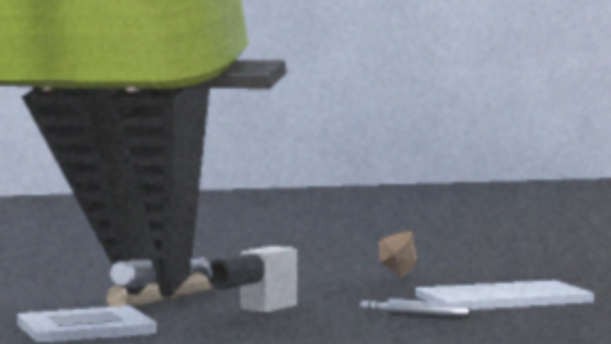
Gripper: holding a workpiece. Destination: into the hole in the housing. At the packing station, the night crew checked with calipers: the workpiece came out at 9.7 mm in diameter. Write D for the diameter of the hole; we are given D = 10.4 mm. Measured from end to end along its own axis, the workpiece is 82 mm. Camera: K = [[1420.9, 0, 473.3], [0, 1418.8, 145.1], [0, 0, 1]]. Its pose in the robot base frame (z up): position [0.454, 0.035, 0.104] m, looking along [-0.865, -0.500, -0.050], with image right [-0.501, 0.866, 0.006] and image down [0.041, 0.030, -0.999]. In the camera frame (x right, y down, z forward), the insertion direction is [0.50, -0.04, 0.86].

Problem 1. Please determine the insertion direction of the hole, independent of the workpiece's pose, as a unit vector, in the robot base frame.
[-1.00, 0.00, 0.00]
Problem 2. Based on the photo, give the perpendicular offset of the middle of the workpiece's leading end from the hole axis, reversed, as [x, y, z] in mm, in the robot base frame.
[0.0, 0.0, -3.8]
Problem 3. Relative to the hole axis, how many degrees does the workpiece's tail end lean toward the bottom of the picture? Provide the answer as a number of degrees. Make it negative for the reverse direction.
-2.0
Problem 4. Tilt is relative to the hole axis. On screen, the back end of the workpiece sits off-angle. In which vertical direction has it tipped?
Up
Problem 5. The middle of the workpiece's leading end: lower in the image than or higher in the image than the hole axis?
higher
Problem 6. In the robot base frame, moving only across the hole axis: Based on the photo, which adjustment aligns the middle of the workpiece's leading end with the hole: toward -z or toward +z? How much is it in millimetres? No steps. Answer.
-z, 3.8 mm
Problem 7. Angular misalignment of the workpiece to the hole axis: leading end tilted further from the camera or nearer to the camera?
further
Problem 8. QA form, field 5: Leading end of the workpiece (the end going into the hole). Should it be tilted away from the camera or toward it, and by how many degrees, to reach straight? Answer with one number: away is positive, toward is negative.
-19.2°
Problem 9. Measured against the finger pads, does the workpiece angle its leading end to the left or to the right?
left
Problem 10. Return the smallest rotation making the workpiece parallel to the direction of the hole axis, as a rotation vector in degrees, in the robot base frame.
[0, 6, -18]
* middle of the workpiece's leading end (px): [205, 268]
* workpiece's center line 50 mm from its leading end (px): [156, 271]
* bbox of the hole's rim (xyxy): [209, 262, 228, 286]
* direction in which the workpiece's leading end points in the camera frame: [0.20, 0.06, 0.98]
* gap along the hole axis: 8.8 mm
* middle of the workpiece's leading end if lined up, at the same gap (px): [205, 277]
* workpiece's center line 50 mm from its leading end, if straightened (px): [122, 282]
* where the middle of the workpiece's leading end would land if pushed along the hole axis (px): [218, 265]
